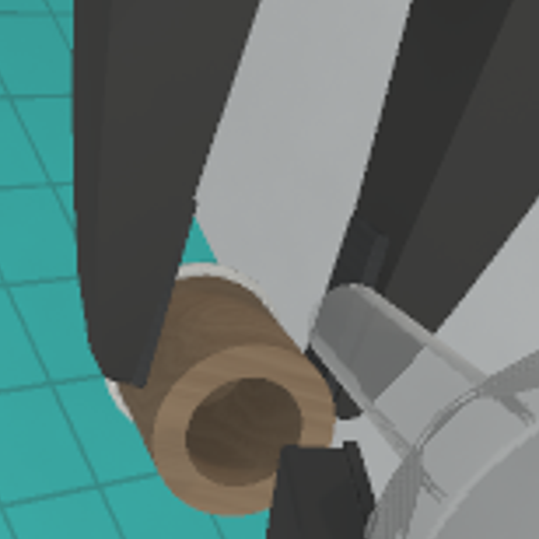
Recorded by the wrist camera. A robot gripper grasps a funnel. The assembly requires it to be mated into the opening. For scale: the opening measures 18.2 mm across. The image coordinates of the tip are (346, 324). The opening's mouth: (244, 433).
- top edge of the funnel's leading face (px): (351, 284)
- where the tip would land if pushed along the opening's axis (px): (314, 288)
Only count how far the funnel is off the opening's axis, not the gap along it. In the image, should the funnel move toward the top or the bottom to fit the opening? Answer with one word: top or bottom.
bottom
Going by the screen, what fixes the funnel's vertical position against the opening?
Bring it lower
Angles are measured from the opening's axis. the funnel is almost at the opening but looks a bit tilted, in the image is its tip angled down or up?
its tip is angled down.
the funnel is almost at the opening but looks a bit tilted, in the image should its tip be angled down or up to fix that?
its tip should be angled up.
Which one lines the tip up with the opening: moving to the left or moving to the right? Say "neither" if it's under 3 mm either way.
left
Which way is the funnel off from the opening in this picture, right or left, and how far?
Right, 8 mm
